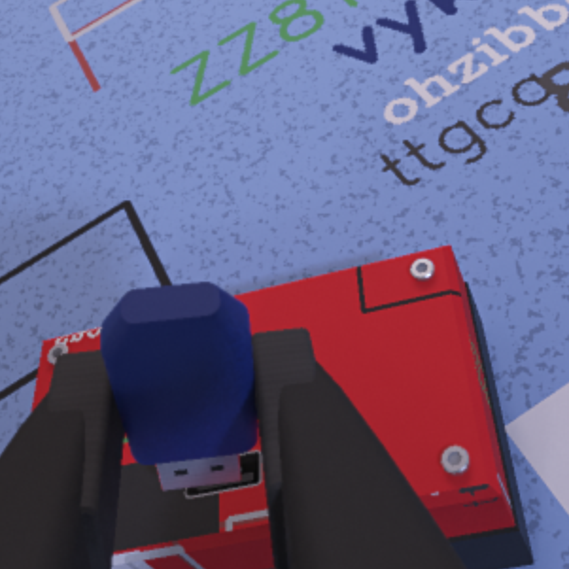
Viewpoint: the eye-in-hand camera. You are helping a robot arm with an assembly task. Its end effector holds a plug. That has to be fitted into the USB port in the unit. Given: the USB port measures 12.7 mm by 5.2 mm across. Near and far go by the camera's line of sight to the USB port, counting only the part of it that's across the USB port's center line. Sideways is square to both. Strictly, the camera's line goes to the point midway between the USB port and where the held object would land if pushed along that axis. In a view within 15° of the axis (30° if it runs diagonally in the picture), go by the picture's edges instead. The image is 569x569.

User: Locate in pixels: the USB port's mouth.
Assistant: (223, 474)

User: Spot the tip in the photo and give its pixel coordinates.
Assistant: (201, 471)

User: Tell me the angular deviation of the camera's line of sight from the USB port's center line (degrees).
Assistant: 32°

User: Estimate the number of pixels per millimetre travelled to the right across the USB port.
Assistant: 6.5

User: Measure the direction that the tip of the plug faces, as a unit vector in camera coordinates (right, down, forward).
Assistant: [0.00, 0.70, 0.72]

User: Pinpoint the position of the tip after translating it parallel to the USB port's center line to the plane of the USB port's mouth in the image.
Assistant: (223, 494)

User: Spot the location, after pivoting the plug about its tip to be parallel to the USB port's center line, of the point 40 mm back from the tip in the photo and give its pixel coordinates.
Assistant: (74, 342)

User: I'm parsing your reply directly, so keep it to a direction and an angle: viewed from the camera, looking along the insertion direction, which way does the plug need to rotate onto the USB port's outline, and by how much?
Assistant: clockwise 4°

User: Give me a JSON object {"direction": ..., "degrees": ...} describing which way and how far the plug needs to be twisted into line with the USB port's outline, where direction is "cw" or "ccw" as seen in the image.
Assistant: {"direction": "cw", "degrees": 4}

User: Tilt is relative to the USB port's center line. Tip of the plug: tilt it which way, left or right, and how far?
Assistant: 14° to the right

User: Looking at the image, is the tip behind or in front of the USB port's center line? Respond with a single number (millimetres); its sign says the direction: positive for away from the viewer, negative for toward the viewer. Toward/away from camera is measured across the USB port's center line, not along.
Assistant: -3

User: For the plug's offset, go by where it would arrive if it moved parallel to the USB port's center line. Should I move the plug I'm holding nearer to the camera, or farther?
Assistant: I should move it farther.

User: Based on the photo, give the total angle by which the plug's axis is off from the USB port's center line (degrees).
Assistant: 19°

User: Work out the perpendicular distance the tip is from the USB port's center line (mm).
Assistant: 3 mm
